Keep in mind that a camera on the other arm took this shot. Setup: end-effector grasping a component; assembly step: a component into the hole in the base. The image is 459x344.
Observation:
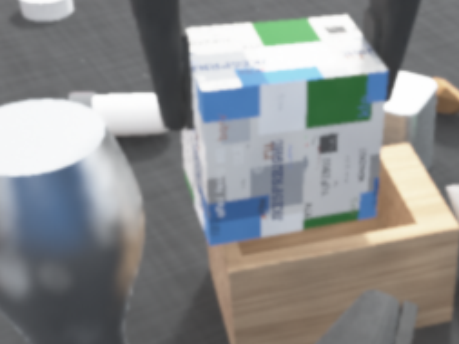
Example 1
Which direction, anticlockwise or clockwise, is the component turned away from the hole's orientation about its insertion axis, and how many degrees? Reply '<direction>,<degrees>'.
anticlockwise,3

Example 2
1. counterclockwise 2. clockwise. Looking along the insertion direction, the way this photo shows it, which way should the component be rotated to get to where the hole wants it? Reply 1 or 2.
2

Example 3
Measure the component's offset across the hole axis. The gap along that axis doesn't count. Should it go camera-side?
No.

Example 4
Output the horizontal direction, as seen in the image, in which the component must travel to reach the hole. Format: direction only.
right

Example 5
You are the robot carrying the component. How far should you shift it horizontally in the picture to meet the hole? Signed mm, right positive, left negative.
+12 mm

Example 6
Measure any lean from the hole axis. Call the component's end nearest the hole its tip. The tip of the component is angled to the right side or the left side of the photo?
It is angled to the left side.

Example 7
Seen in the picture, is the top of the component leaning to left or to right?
right
